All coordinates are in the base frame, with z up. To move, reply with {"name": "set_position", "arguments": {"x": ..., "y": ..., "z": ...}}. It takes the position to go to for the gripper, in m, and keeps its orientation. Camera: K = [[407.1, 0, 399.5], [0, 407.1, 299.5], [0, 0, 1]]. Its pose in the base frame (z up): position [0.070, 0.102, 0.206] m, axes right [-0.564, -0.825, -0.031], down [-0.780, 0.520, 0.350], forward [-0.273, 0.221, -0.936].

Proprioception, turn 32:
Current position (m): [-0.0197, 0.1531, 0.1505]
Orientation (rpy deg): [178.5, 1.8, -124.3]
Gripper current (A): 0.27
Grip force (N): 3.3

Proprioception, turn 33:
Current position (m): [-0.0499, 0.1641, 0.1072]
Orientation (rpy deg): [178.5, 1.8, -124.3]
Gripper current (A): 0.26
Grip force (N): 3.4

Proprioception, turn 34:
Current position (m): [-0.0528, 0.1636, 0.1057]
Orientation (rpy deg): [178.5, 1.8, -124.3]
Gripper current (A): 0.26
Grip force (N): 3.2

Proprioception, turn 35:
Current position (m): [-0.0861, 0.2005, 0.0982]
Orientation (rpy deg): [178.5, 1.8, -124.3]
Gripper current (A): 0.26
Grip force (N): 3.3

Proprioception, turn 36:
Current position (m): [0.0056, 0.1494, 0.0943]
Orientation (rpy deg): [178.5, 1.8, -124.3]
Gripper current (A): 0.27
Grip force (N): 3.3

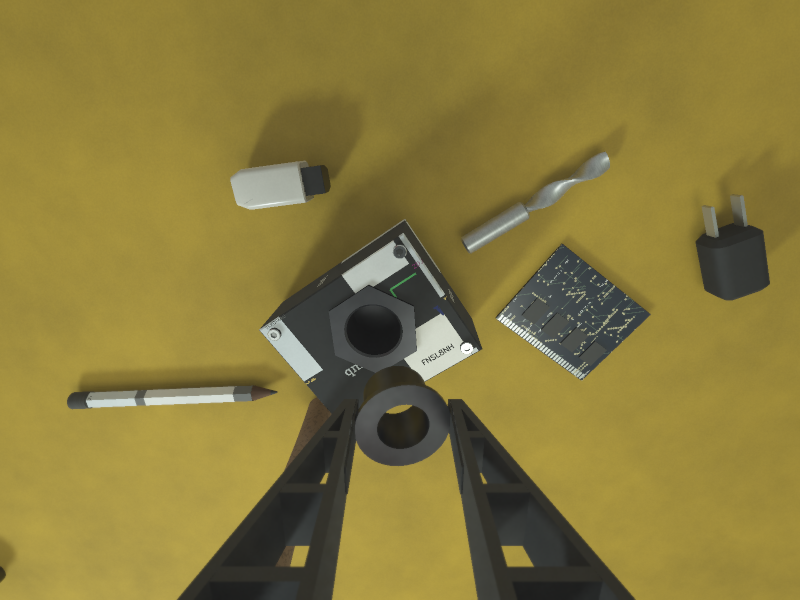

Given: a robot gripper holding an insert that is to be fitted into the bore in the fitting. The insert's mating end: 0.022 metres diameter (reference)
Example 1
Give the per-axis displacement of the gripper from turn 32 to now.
[0.0253, -0.0037, -0.0562]
